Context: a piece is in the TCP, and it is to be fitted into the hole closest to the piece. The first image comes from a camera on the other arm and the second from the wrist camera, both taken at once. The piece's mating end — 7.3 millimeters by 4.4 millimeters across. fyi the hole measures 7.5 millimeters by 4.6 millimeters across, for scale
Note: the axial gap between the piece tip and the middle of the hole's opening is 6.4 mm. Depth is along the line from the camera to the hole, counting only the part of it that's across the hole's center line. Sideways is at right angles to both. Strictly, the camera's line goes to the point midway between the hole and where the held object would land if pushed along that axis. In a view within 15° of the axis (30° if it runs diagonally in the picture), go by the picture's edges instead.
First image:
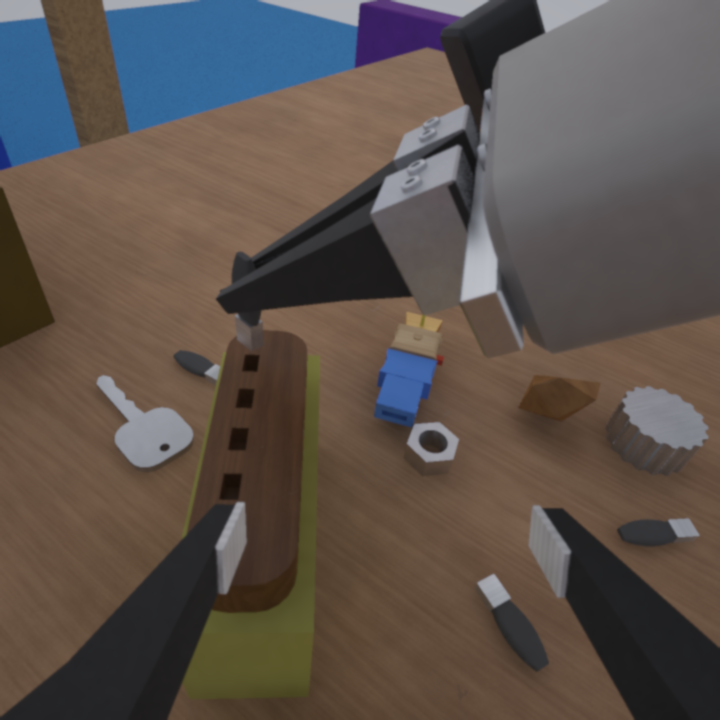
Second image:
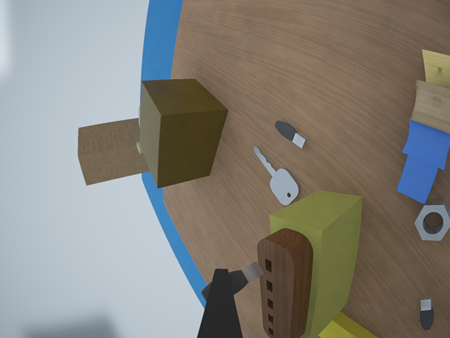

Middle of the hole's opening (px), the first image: (251, 362)
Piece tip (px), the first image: (250, 342)
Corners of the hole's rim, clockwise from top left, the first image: (244, 354), (259, 354), (257, 371), (241, 371)
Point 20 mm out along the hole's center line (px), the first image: (247, 311)
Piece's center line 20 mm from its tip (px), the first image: (246, 288)
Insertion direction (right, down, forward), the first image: [-0.09, 0.73, 0.68]
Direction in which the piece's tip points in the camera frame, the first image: [-0.08, 0.73, 0.68]
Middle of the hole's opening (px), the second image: (268, 265)
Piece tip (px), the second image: (258, 268)
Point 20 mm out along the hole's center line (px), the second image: (236, 284)
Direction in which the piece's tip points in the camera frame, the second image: [0.83, -0.20, 0.51]
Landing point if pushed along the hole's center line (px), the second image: (268, 262)
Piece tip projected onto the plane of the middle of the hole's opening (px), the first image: (251, 358)
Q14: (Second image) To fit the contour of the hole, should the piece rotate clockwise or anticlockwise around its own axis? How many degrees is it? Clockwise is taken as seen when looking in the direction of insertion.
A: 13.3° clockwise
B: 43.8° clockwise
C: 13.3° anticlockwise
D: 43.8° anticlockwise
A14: B
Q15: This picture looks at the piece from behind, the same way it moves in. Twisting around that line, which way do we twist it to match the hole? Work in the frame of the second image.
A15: Clockwise.
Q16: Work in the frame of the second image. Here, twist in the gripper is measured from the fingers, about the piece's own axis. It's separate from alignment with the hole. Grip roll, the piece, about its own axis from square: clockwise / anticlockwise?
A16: Clockwise
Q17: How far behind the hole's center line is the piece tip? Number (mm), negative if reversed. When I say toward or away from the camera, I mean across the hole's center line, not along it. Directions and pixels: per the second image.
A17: -1
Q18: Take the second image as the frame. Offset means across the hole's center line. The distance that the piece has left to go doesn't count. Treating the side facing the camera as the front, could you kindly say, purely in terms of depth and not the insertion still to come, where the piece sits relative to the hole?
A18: In front of it
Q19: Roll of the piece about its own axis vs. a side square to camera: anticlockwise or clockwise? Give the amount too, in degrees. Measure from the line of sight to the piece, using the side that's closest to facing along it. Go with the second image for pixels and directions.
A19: Hard to tell from this view: somewhere between 15.0° clockwise and 15.0° anticlockwise. A closer look or another angle would help.
